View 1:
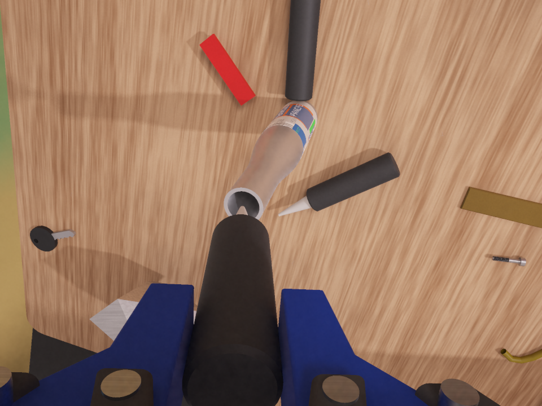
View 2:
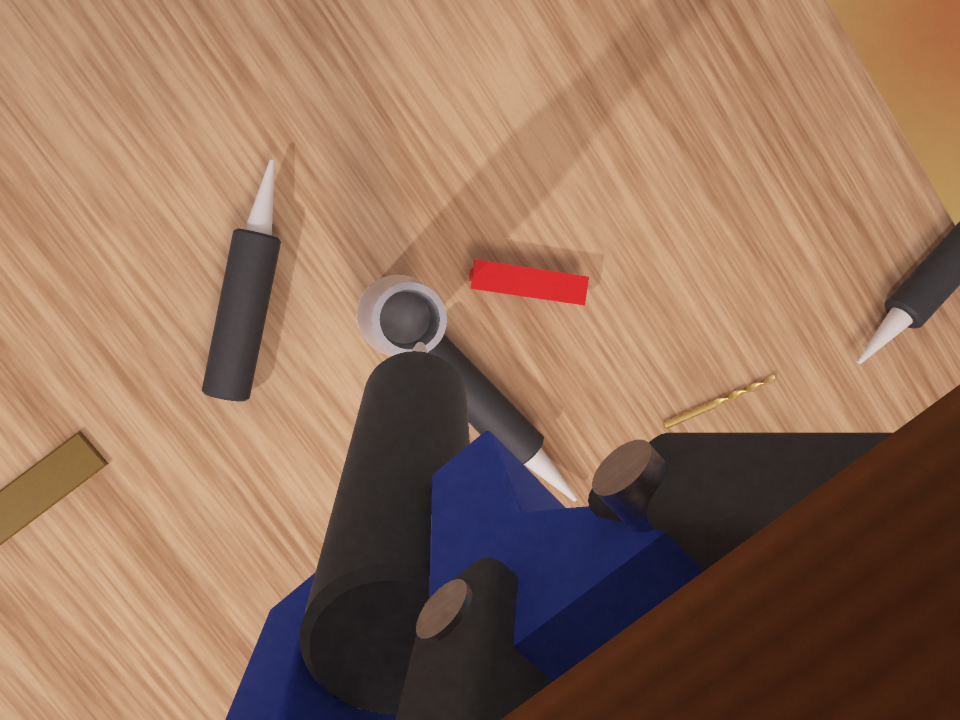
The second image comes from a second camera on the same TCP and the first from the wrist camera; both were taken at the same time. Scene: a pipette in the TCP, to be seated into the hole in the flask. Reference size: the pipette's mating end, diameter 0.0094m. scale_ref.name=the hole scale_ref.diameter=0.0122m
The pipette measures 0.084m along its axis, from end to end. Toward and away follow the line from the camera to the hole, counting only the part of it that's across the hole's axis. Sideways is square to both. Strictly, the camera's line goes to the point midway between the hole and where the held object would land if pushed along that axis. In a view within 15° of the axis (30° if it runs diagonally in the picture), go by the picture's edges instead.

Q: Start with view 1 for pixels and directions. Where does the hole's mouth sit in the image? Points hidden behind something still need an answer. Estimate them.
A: [243, 206]
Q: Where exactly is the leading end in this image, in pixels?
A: [242, 208]
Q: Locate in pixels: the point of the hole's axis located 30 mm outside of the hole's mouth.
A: [216, 248]
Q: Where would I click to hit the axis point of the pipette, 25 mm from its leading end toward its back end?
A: [240, 238]
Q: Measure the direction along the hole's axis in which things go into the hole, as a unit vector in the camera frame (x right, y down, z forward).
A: [0.22, -0.43, 0.88]
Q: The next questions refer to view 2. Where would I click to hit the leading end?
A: [420, 346]
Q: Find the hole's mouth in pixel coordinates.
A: [409, 319]
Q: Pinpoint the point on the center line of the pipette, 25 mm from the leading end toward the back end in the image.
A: [415, 395]
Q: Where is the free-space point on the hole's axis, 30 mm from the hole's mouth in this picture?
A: [419, 322]
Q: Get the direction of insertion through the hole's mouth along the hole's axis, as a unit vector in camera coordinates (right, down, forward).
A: [-0.14, -0.07, 0.99]
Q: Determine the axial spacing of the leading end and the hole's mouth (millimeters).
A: 10
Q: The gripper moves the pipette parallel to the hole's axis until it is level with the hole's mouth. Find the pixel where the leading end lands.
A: [416, 343]
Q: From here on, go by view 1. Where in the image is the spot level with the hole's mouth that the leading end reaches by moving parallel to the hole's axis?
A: [250, 196]
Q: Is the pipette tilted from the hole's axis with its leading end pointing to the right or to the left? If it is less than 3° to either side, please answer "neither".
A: Left
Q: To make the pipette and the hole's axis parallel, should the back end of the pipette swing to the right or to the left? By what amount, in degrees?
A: 10° left
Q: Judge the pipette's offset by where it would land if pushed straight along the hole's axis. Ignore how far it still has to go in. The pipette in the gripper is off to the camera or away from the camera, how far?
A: To the camera, 5 mm.
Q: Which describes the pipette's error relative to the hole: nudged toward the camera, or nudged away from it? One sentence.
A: It's nudged toward the camera.
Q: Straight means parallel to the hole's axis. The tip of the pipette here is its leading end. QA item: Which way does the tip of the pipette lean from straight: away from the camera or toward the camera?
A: The tip leans 13° away from the camera.
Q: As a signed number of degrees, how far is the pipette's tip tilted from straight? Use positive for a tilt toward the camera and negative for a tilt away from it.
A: -13°
